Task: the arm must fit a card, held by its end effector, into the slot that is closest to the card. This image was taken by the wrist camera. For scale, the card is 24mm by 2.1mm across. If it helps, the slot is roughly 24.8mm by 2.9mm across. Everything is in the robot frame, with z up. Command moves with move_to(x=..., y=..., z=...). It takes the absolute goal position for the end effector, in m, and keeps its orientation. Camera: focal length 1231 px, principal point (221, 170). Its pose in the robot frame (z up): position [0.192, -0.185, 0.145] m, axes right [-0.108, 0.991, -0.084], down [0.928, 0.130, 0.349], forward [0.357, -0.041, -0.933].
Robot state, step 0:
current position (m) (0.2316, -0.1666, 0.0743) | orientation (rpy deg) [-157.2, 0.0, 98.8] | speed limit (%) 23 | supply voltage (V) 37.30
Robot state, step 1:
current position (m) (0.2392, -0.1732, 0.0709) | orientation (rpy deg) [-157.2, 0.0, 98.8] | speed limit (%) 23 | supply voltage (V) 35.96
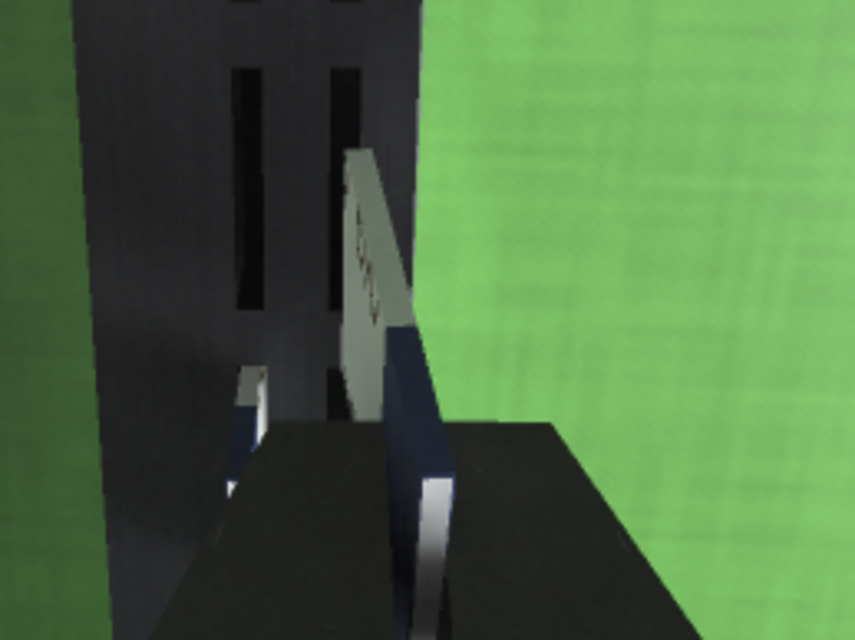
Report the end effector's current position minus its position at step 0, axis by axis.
(0.0076, -0.0066, -0.0034)
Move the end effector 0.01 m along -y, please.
move_to(x=0.2392, y=-0.1832, z=0.0709)
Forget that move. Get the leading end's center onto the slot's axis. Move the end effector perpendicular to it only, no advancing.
move_to(x=0.2388, y=-0.1741, z=0.0709)
